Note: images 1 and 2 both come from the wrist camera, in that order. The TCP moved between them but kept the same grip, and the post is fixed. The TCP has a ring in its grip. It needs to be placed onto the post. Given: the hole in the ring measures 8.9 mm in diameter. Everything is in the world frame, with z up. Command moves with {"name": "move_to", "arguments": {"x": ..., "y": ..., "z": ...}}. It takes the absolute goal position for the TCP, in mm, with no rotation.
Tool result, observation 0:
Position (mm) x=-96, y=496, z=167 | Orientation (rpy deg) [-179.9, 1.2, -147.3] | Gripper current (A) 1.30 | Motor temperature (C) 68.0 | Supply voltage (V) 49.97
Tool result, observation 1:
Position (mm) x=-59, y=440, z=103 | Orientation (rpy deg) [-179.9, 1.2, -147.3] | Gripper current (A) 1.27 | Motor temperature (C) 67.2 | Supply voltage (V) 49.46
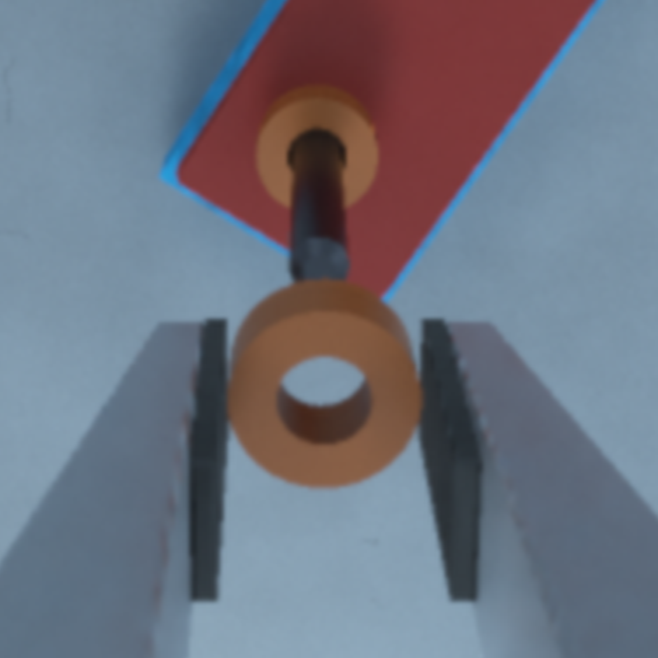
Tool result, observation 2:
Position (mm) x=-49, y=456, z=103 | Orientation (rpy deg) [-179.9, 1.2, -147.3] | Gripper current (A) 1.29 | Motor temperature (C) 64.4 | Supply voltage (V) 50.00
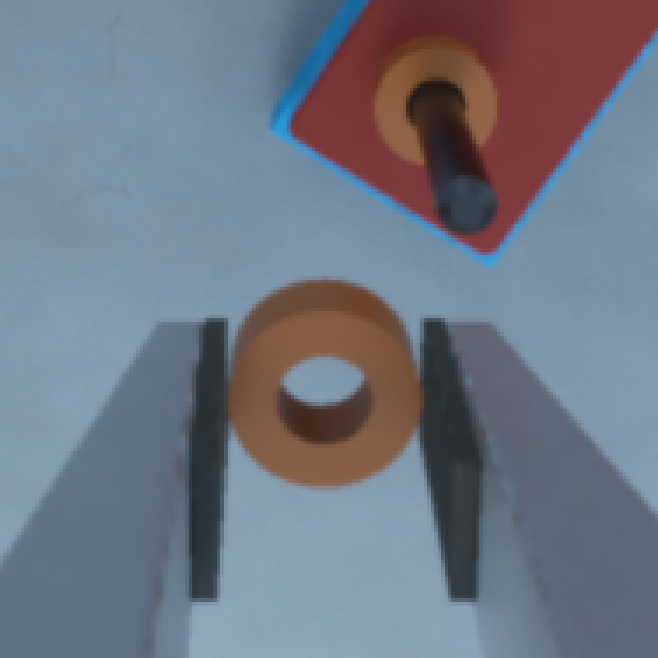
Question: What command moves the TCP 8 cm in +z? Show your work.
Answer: Now at x=-49, y=456, z=103
Move by x=0, y=0, z=80
x: -49 + 0 = -49
y: 456 + 0 = 456
z: 103 + 80 = 183
=> {"name": "move_to", "arguments": {"x": -49, "y": 456, "z": 183}}
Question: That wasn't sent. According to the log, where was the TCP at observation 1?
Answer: x=-59, y=440, z=103
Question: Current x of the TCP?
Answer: -49 mm
